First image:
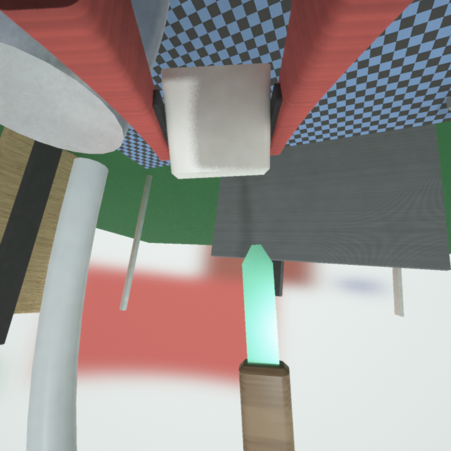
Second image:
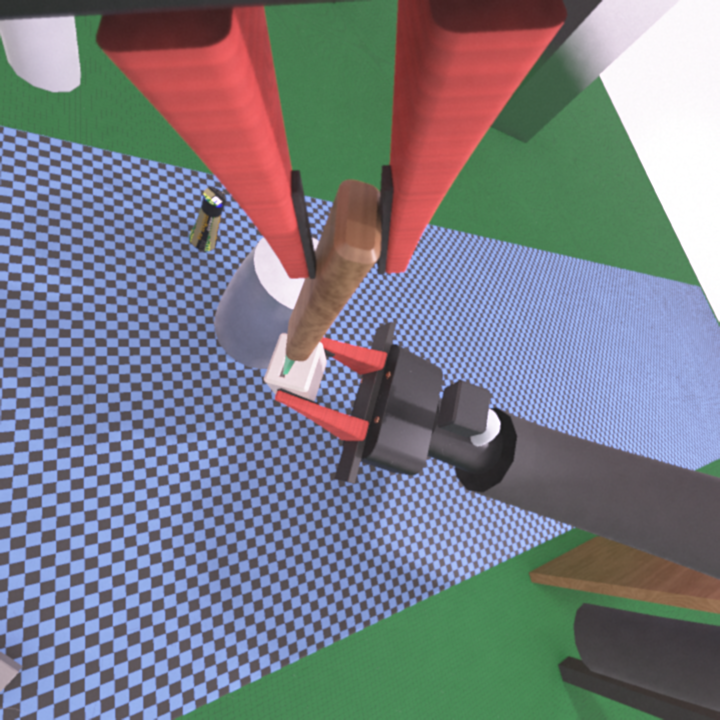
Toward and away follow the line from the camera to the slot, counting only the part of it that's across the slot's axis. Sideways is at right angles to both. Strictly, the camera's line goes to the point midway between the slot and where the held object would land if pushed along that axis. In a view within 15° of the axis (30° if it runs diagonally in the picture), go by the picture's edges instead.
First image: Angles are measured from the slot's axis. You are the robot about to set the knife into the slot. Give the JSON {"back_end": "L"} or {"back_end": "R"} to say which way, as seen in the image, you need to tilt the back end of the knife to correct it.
{"back_end": "L"}
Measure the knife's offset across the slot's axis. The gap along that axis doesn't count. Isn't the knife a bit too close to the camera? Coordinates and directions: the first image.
Yes
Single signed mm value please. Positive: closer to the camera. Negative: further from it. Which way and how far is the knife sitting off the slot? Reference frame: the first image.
8
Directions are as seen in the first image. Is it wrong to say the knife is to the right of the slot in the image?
No
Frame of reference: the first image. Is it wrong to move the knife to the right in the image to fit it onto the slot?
Yes
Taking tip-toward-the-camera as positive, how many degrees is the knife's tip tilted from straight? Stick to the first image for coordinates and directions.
-19 degrees
